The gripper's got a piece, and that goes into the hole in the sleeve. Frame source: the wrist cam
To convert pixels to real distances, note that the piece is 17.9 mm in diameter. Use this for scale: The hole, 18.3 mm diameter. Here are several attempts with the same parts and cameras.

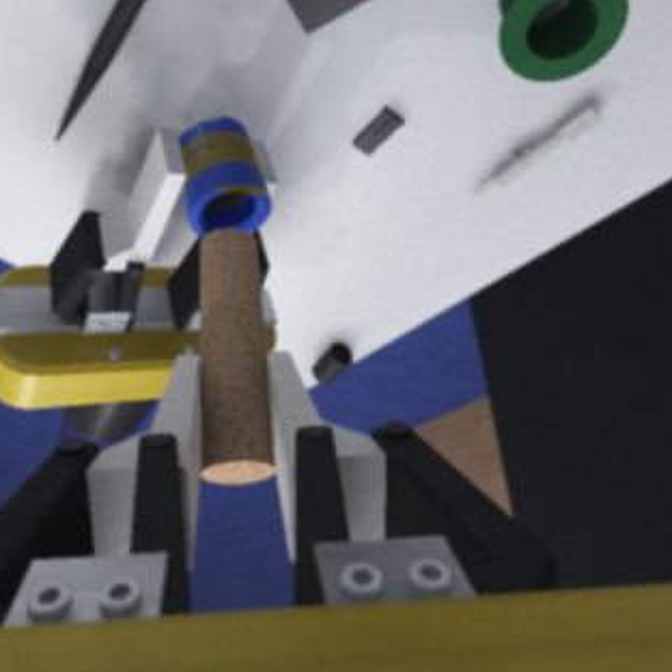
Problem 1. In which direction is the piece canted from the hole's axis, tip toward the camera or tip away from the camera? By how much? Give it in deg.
3° away

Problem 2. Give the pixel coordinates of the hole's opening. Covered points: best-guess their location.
(231, 214)

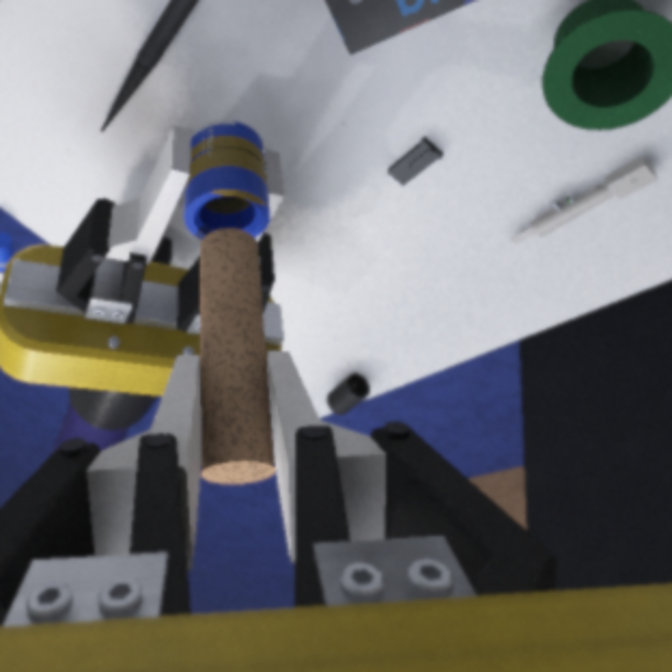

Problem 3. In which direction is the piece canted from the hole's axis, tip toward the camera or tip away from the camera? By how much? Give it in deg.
0°

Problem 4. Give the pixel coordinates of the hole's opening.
(227, 218)

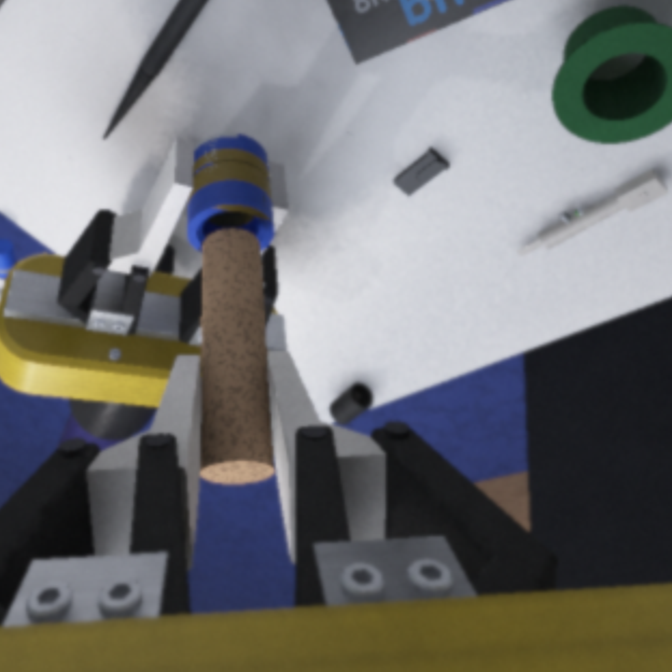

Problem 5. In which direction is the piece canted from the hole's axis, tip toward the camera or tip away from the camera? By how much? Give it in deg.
0°

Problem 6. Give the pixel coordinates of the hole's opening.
(231, 233)

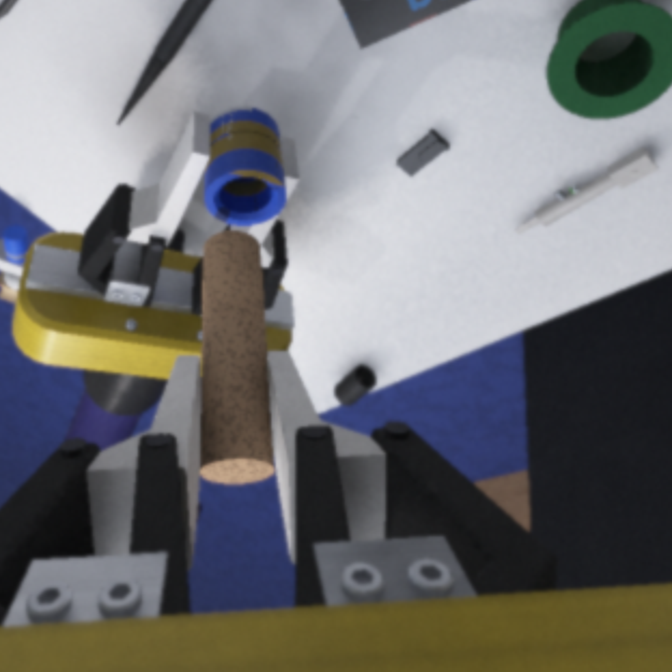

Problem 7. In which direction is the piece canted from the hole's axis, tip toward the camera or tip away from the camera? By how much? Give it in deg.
1° away

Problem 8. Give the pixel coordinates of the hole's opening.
(245, 199)

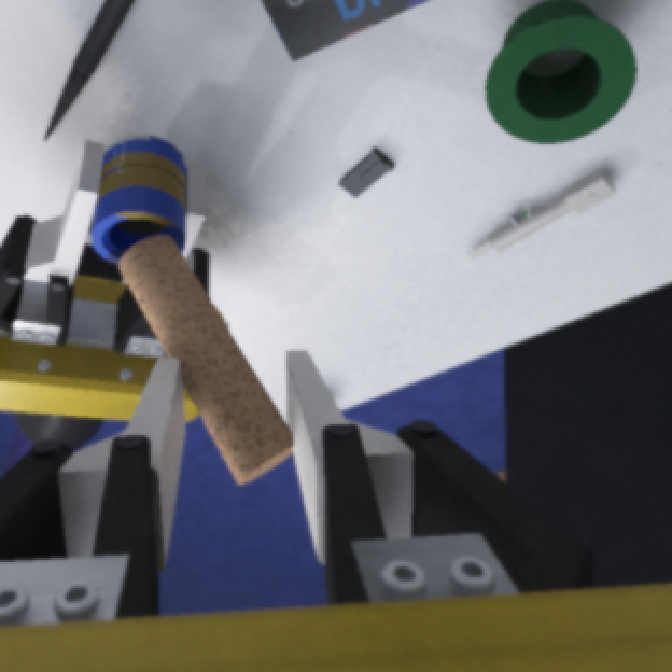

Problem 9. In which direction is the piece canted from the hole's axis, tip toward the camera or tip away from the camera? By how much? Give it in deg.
2° toward

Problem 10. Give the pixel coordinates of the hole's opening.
(139, 242)

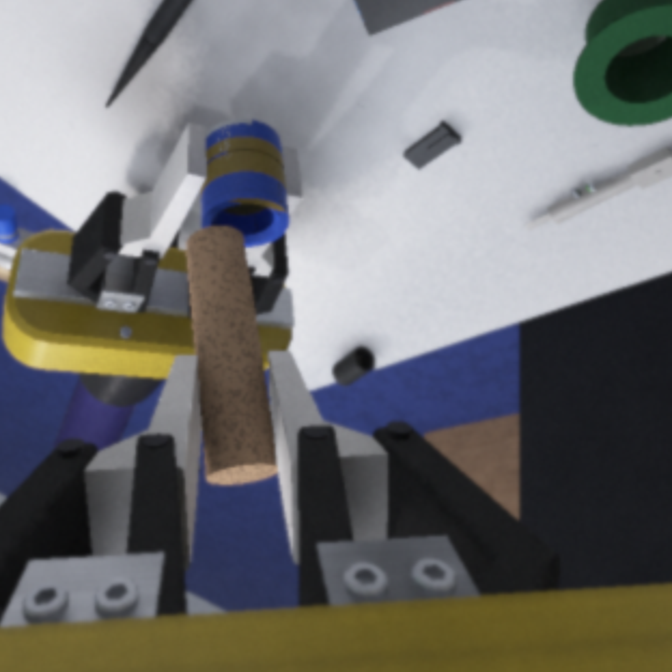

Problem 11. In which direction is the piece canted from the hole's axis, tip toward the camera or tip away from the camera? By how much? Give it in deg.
2° away

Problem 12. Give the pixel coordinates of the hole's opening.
(245, 224)

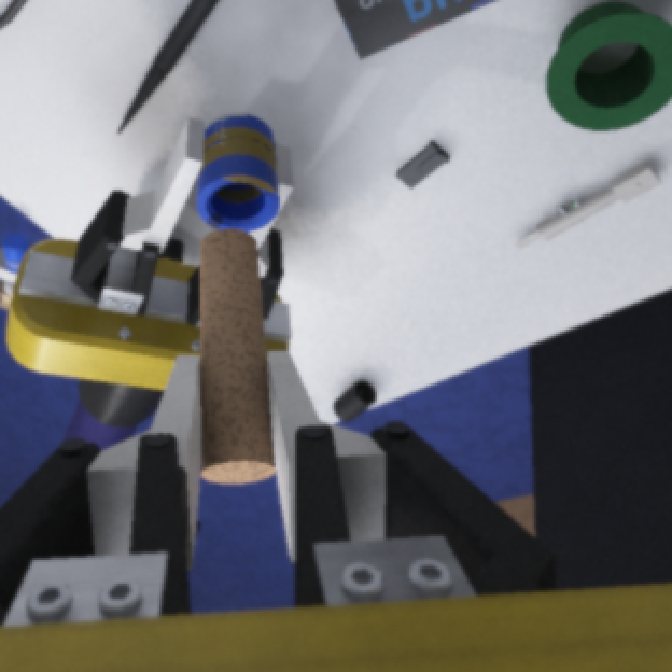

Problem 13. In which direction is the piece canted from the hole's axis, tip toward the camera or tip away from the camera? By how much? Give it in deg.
2° toward

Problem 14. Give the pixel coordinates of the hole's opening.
(238, 206)

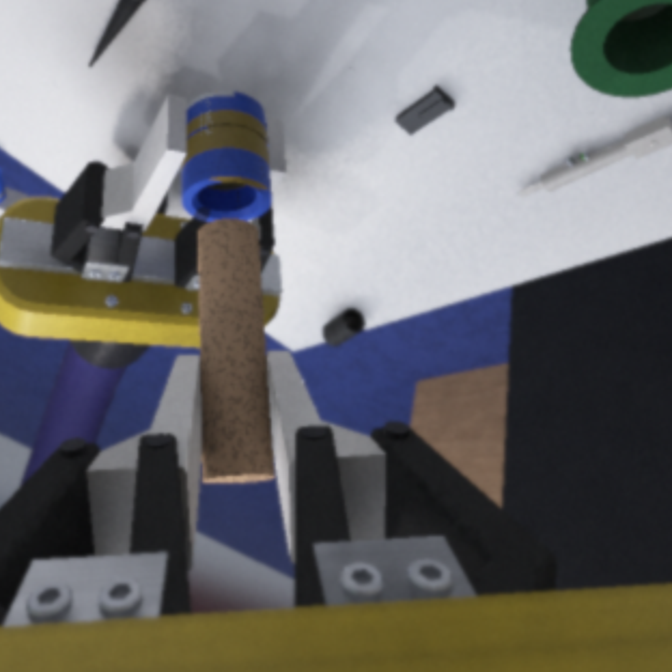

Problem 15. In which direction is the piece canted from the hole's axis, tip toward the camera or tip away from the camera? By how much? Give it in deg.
0°

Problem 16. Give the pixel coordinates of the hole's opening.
(227, 201)
